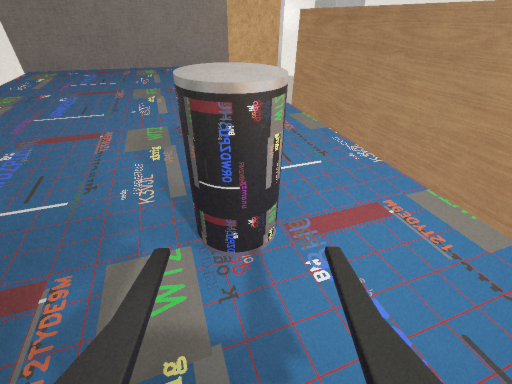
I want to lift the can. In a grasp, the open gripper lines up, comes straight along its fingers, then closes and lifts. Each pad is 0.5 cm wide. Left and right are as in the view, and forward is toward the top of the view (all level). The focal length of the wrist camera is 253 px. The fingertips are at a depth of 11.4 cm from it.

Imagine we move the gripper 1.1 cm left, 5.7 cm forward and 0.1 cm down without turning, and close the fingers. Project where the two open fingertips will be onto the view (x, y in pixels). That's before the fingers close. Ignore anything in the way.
(178, 183) and (288, 183)

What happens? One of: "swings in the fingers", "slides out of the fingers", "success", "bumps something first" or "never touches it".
slides out of the fingers

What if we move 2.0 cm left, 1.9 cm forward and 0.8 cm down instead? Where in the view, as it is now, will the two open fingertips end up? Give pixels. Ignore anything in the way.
(145, 233) and (277, 232)

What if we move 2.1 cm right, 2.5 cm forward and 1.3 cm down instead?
(225, 234) and (349, 233)
